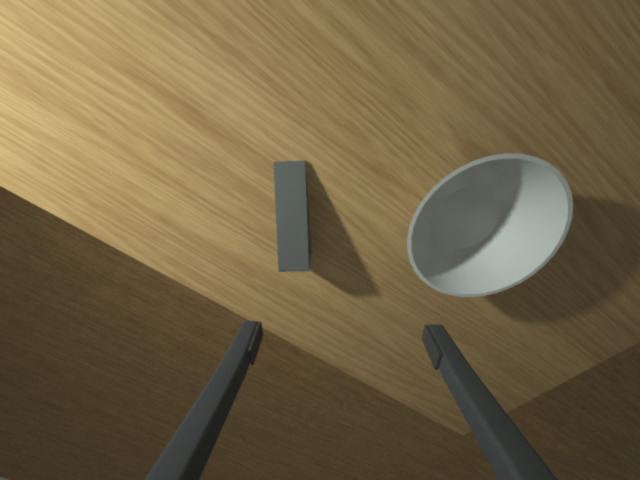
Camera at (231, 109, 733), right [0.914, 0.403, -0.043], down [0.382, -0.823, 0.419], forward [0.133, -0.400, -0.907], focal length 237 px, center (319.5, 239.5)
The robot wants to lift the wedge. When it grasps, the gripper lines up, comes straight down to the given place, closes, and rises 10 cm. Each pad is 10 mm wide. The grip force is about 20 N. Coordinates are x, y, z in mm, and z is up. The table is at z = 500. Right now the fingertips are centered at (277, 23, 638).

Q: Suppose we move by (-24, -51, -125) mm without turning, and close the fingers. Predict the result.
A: The fingers miss it, and close on air.
